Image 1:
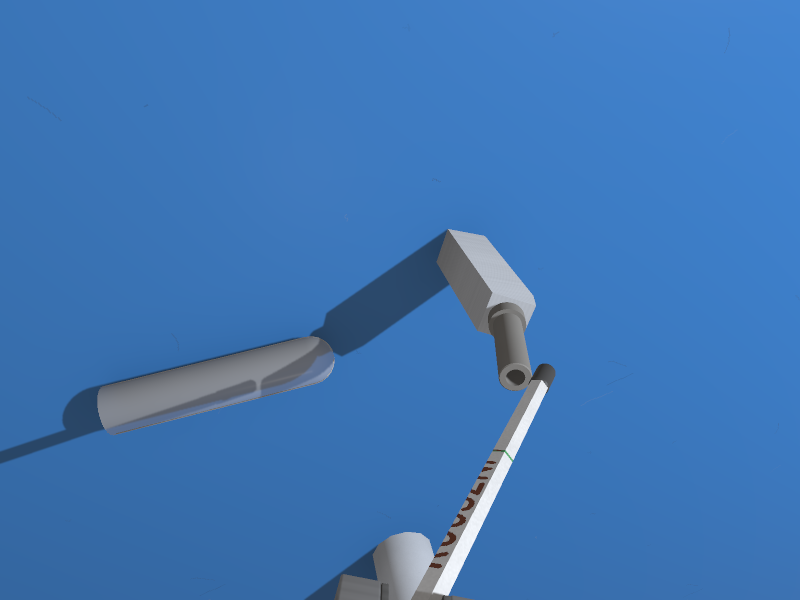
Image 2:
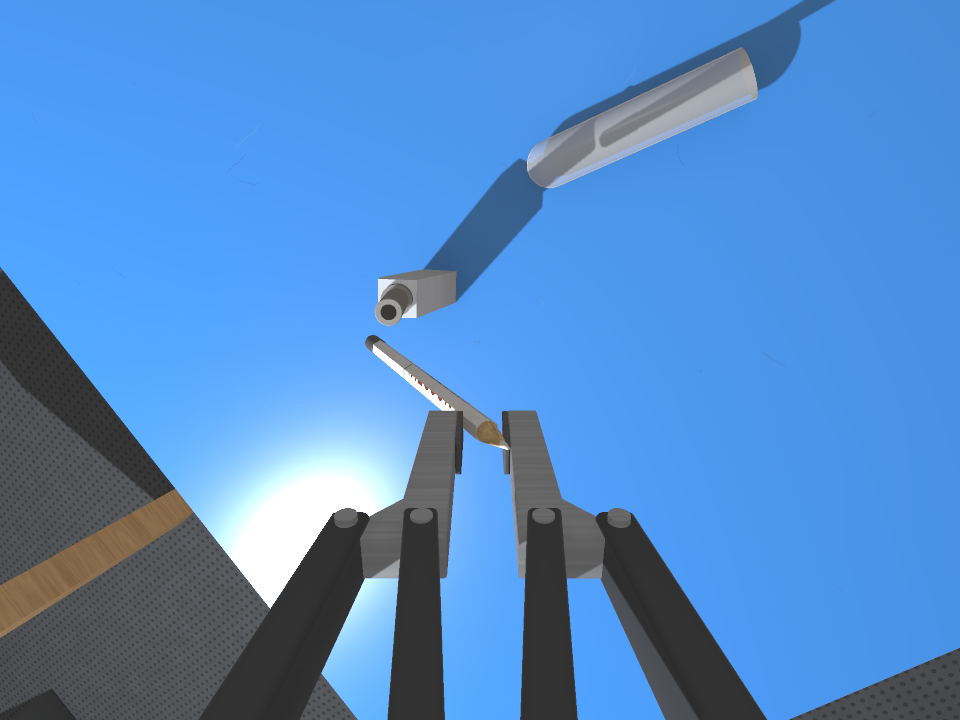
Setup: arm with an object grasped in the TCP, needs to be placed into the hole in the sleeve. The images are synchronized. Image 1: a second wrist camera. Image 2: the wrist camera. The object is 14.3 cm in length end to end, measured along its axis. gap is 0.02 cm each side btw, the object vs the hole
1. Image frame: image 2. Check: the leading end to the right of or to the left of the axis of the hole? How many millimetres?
6.9 mm left
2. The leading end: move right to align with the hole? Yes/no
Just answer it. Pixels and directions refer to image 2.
yes
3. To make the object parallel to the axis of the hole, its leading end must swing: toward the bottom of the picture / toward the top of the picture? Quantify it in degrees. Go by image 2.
0.4 deg down
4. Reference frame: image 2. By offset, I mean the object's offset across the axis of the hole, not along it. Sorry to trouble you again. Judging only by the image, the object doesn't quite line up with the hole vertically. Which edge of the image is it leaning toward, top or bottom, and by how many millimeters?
Bottom, 12.4 mm
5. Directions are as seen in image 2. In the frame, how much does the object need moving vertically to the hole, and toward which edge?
12.4 mm, toward the top edge
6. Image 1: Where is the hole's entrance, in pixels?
(515, 377)
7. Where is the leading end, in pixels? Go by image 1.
(546, 371)
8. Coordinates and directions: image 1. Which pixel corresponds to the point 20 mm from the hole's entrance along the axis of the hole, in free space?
(520, 407)
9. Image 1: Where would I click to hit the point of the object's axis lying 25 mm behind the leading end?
(530, 401)
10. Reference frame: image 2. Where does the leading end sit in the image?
(372, 342)
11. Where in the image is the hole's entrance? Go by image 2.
(388, 312)
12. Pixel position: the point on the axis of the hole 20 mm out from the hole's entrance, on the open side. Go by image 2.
(384, 319)
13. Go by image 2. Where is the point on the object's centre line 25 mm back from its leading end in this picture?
(386, 353)
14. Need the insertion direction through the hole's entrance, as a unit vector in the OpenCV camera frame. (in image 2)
[-0.06, -0.22, 0.97]
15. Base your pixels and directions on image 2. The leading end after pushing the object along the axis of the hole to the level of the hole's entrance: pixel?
(375, 337)
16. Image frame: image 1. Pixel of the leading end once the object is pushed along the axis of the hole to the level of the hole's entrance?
(542, 356)
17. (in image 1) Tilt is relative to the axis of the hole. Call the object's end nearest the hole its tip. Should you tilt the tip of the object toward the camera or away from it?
toward
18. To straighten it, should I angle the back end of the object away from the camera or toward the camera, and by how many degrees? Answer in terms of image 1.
Away from the camera, 10.7 degrees
